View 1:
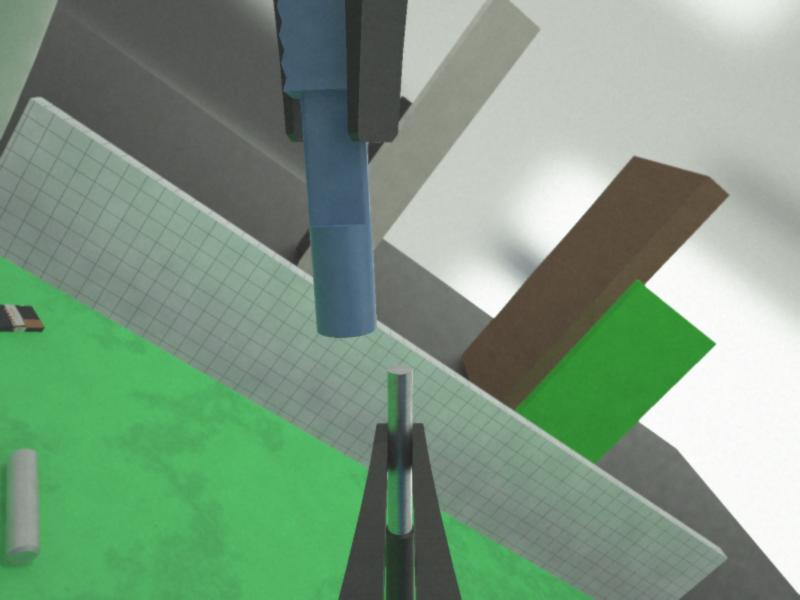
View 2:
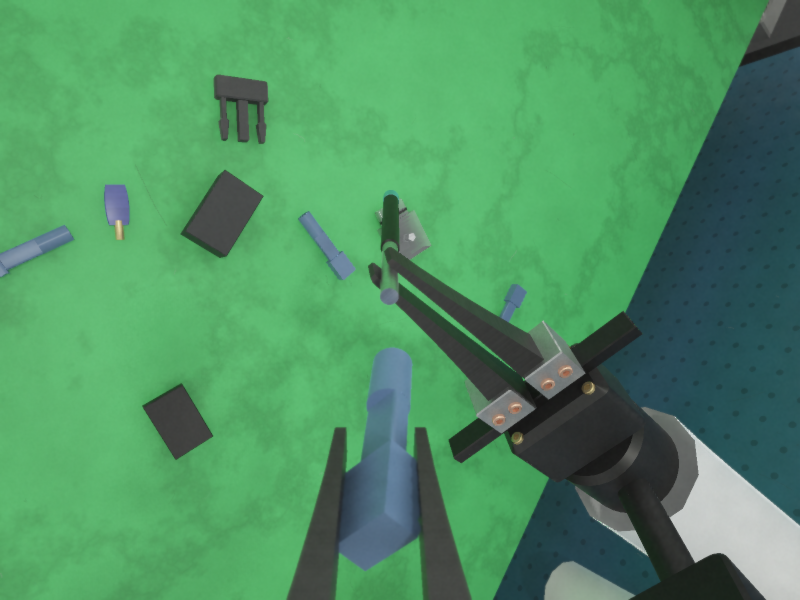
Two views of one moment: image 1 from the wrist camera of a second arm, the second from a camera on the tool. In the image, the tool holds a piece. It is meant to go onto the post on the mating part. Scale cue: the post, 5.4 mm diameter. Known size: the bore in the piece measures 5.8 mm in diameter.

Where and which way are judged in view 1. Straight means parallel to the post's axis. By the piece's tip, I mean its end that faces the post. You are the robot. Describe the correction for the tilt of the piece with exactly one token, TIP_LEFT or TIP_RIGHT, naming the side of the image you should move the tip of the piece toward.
TIP_LEFT

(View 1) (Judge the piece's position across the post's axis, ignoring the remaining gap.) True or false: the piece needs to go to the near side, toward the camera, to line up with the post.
False

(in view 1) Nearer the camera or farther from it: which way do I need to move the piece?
Farther from it.

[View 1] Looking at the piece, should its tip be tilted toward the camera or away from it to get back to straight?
away

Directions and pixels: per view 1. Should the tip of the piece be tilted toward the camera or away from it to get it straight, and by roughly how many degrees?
Away from the camera, 2°

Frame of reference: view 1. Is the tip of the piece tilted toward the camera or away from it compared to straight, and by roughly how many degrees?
Toward the camera, 2°

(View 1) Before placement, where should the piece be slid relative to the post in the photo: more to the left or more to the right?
It should be slid more to the right.

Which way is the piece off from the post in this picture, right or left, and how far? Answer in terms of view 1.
Left, 10.3 mm
